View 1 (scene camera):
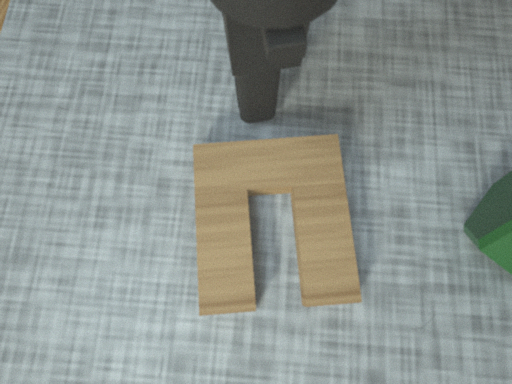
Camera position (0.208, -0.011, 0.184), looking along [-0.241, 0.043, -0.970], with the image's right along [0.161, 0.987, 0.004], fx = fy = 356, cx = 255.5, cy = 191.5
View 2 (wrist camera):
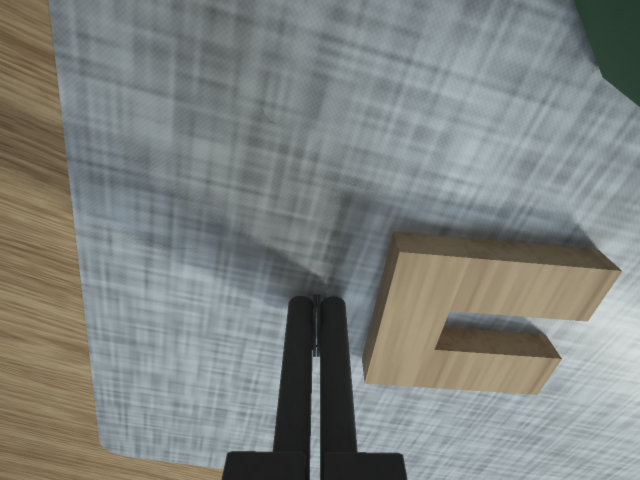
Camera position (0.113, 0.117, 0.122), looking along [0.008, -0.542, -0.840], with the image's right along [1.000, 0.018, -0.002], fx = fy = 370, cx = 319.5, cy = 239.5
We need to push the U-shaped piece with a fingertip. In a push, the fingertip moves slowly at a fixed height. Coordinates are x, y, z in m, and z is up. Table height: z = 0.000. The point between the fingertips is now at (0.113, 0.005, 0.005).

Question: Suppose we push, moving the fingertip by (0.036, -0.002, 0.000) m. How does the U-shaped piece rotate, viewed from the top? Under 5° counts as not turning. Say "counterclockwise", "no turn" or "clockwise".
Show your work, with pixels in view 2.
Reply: The push goes from (316, 311) to (399, 315).
In view 2, it goes mostly right.
The center of mass is at (464, 320).
The push's line passes through the center of mass.
Pushing right, through the center of mass, slides it with almost no turn.
Answer: no turn

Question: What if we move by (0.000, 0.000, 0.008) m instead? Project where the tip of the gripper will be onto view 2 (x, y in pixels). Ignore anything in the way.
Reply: (316, 325)
